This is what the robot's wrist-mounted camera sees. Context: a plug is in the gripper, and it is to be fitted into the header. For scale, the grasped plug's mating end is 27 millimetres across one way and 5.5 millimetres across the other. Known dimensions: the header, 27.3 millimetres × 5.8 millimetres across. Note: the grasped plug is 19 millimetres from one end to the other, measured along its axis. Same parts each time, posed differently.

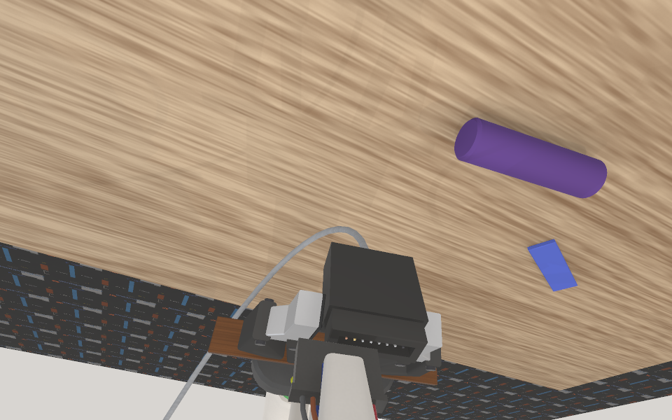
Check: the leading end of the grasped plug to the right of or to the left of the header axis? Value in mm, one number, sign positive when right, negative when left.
-13.3
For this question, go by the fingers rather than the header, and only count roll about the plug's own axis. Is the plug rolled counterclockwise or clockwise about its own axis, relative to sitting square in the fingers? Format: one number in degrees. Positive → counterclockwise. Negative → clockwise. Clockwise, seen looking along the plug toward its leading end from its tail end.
0
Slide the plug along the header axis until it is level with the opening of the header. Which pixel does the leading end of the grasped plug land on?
(336, 340)
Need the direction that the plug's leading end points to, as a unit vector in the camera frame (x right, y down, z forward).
[-0.02, -0.48, 0.88]

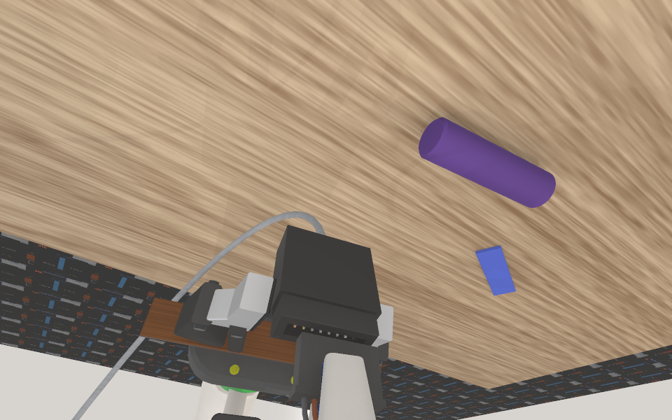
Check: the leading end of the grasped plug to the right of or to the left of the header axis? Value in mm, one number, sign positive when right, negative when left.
4.2
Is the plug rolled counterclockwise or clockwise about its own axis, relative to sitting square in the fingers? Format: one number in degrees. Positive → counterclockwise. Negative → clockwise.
-9
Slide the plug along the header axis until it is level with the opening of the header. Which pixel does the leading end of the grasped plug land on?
(337, 340)
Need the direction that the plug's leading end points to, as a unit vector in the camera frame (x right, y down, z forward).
[0.00, -0.66, 0.75]

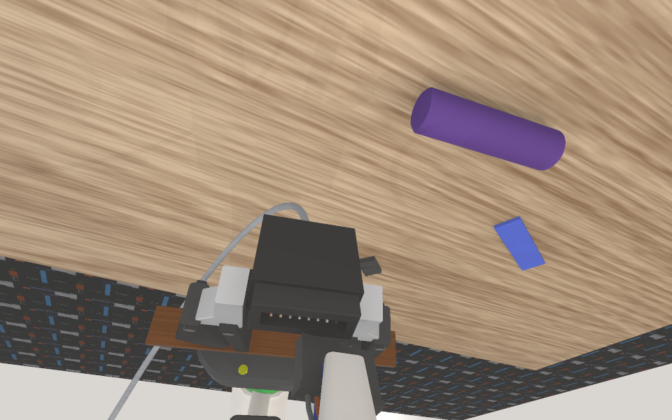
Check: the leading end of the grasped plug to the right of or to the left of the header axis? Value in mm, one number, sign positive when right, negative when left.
10.0
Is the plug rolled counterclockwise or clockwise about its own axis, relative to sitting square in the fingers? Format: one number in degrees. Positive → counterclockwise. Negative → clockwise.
-16
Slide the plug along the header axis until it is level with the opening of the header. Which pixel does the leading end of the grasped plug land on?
(335, 346)
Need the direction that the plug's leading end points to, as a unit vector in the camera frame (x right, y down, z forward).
[-0.07, -0.54, 0.84]

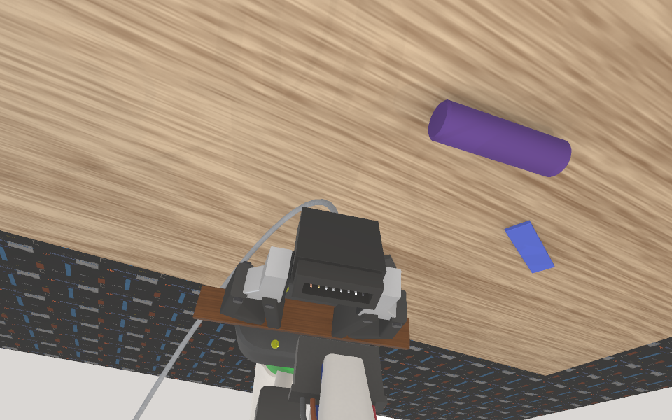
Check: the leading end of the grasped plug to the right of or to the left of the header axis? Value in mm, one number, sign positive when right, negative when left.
0.0
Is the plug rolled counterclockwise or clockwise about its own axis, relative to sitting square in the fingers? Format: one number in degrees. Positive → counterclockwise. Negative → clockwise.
0
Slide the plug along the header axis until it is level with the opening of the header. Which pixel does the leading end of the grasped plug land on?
(337, 293)
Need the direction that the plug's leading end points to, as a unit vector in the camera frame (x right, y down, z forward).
[0.00, -0.57, 0.82]

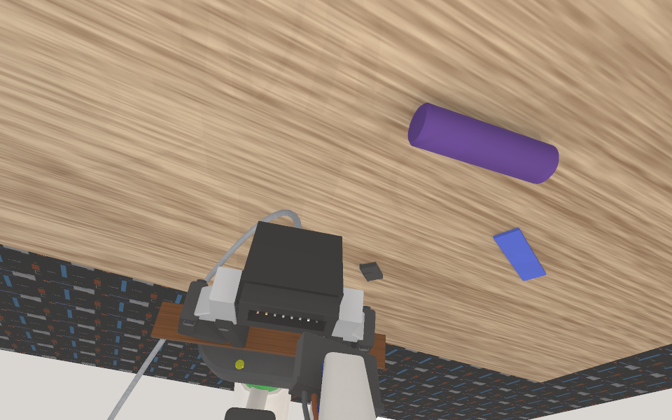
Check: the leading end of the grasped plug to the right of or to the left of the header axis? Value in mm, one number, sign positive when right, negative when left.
17.8
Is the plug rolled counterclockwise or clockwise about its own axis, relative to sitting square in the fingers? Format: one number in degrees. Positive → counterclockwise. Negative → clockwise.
-14
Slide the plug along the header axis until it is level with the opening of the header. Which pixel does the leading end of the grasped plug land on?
(337, 328)
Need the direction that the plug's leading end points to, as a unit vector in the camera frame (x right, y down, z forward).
[0.01, -0.50, 0.86]

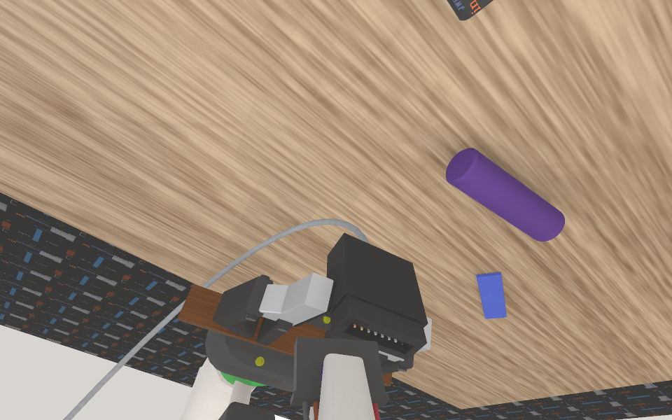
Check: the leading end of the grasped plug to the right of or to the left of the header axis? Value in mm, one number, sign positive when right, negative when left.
-15.2
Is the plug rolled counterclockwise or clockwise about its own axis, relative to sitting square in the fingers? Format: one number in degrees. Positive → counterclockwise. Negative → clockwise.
0
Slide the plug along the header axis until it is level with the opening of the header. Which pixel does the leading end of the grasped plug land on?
(336, 322)
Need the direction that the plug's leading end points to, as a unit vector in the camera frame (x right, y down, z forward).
[-0.07, -0.66, 0.75]

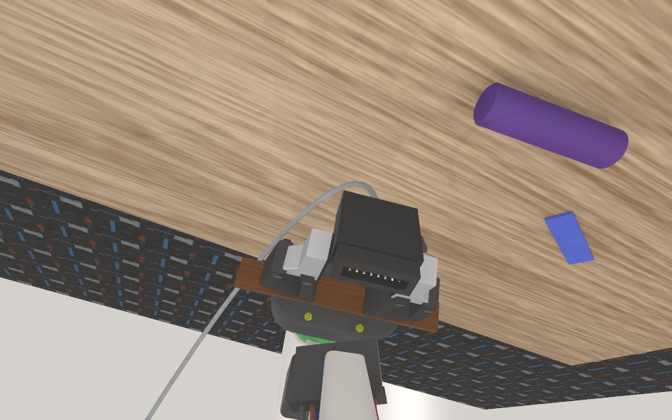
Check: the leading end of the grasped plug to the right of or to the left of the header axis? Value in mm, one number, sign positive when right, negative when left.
-12.0
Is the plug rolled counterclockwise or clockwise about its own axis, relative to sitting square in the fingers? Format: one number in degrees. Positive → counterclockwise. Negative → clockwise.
24
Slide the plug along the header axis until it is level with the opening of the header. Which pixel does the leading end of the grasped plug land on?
(344, 275)
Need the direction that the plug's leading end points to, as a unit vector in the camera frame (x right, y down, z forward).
[0.00, -0.57, 0.82]

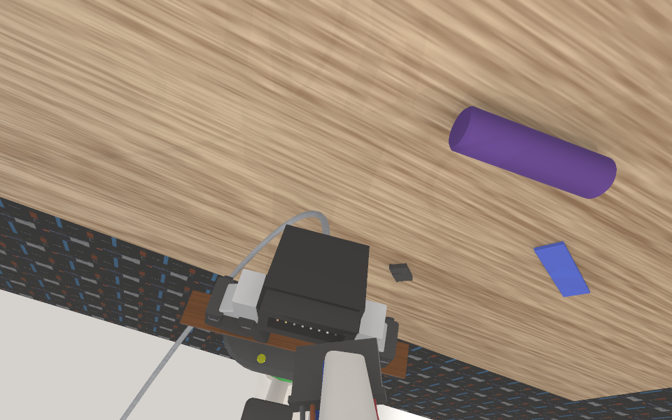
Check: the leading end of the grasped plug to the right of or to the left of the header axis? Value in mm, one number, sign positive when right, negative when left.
11.5
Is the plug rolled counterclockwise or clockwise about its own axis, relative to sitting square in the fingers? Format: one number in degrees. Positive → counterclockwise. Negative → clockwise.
24
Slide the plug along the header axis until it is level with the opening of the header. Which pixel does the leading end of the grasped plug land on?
(338, 336)
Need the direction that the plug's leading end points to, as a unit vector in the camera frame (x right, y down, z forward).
[0.00, -0.57, 0.82]
